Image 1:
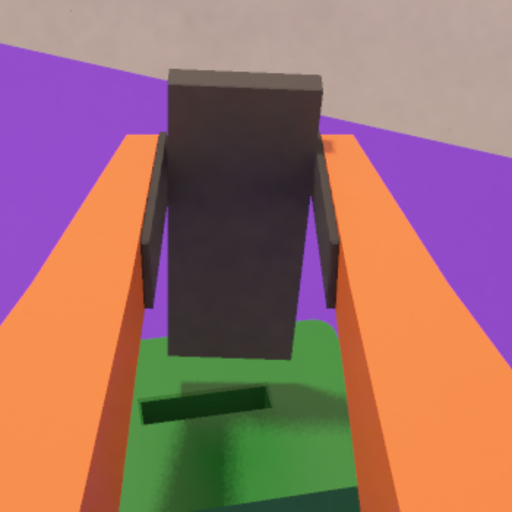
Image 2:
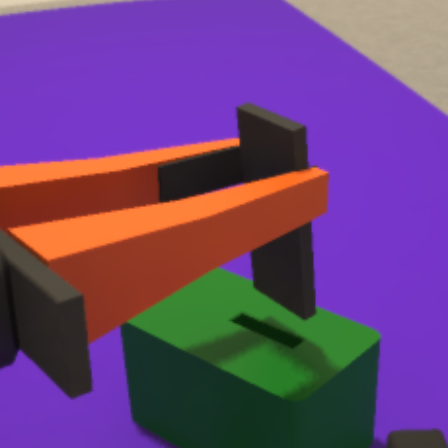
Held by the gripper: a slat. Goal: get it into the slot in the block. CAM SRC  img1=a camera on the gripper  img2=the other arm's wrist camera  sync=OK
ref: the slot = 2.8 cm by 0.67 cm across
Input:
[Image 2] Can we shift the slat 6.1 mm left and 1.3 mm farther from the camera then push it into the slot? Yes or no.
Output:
No. Tilt the slat's back end 3 degrees right and 5 degrees farther from the camera, pivoting on its tip. Turn it 11 degrees counterclockwise, as seen from its back end. Then make that move, and guide it straight in.
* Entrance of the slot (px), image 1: [206, 403]
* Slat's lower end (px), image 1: [229, 349]
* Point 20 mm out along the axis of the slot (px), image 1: [205, 333]
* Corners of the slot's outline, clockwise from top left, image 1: [140, 400], [265, 384], [272, 405], [143, 423]
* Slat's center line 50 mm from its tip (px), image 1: [240, 163]
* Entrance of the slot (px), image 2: [266, 329]
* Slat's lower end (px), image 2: [284, 301]
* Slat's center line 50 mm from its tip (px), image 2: [274, 169]
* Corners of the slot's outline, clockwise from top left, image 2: [229, 320], [242, 312], [305, 338], [292, 347]
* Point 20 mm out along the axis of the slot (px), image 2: [265, 278]
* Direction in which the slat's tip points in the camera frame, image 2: [0.08, 0.84, 0.54]
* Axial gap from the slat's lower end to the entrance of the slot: 12.0 mm
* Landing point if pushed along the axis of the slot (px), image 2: [284, 331]
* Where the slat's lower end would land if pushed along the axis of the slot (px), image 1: [228, 390]
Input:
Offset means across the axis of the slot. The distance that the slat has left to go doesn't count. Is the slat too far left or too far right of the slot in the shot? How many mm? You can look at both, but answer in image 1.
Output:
Right, 5.0 mm
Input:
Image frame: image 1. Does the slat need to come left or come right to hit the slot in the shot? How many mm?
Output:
Left, 5.0 mm
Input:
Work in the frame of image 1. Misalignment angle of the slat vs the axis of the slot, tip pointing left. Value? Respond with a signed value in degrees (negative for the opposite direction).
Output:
2
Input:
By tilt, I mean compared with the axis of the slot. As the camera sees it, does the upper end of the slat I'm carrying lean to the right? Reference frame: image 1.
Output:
Yes
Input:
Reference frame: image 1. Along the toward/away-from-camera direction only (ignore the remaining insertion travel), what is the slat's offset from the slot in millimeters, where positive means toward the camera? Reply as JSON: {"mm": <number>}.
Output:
{"mm": -3.8}
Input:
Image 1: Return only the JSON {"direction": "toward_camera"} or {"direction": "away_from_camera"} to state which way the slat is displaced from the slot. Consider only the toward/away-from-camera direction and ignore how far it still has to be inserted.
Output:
{"direction": "away_from_camera"}
